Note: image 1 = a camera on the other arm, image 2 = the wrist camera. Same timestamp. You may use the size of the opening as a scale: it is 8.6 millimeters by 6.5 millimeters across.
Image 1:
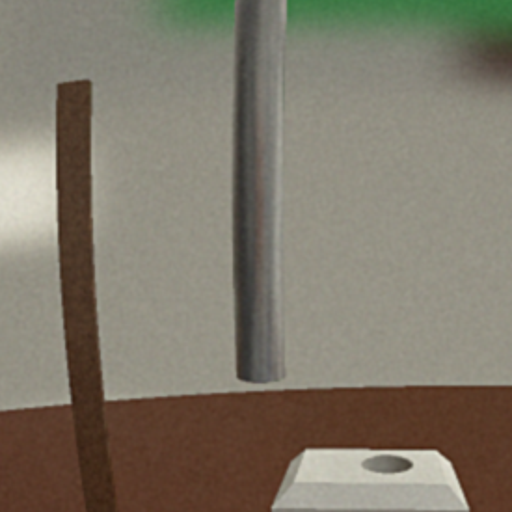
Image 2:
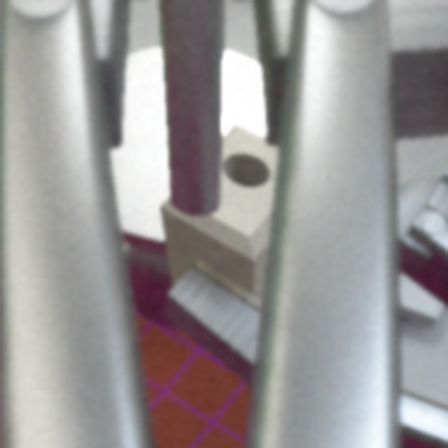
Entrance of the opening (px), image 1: [386, 463]
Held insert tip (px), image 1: [260, 376]
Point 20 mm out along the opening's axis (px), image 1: [389, 304]
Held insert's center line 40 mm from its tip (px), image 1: [259, 48]
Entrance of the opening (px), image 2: [246, 170]
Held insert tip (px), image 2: [195, 200]
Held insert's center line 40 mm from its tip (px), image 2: [192, 27]
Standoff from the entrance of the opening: 11.3 mm
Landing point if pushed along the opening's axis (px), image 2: [199, 237]
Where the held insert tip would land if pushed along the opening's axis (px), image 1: [263, 466]
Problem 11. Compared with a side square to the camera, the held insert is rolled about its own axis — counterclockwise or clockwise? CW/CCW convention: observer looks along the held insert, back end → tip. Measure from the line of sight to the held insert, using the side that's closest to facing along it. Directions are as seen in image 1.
Counterclockwise
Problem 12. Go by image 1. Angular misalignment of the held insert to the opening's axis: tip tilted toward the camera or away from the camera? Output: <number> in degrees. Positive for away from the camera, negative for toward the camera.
3
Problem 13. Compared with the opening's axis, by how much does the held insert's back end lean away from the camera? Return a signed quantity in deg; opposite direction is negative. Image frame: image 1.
-3
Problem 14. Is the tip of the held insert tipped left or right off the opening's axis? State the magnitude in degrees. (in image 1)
0 degrees
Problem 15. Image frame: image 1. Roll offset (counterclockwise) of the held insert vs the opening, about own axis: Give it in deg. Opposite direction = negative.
20
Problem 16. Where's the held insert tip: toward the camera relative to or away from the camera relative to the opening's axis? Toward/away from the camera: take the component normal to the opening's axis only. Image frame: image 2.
Toward
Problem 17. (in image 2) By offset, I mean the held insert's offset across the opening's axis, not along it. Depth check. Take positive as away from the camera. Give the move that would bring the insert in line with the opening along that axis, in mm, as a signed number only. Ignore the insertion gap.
+13.0
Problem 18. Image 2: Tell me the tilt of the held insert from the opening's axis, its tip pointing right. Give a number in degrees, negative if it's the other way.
-3
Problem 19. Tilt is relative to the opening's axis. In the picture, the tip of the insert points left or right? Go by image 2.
left
